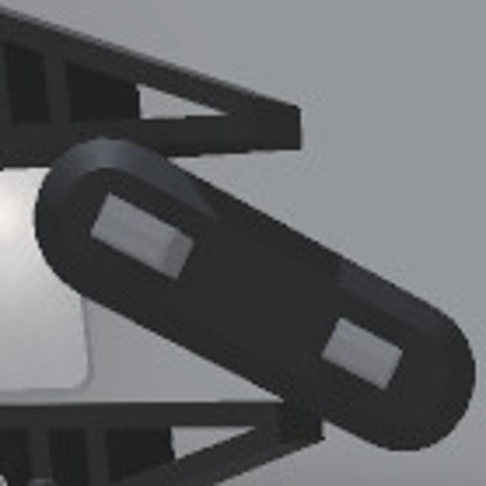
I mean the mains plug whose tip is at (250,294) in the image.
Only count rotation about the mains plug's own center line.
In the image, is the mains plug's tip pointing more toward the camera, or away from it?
Toward
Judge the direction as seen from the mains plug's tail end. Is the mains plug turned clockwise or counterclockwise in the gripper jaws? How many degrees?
Counterclockwise, 29 degrees
